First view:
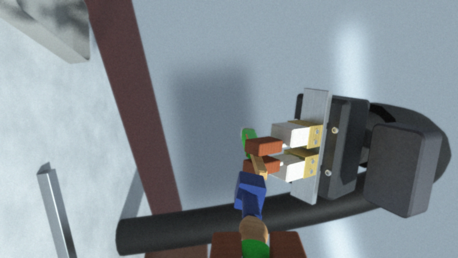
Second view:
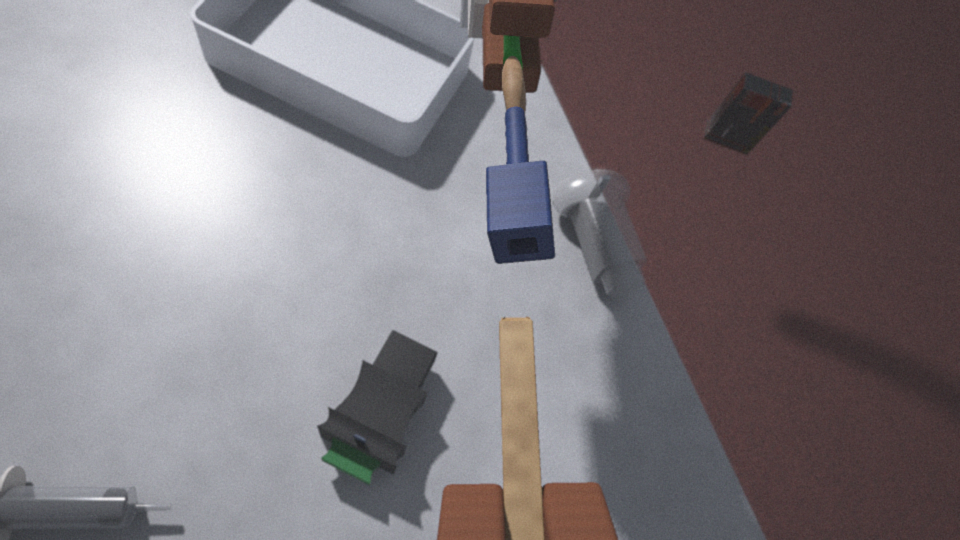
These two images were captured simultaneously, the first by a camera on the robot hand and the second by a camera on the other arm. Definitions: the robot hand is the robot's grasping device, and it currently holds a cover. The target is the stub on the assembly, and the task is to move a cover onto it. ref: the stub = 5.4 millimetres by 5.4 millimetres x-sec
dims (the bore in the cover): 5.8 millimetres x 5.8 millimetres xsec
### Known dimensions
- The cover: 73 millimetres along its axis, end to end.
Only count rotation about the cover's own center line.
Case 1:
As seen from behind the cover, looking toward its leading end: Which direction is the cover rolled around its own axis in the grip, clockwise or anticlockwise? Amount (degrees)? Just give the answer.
clockwise, 14 deg

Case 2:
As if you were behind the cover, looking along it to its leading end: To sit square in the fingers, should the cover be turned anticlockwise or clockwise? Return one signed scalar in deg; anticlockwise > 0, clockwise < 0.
14

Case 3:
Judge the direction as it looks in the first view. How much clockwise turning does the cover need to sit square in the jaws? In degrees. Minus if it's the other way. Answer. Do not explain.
-14
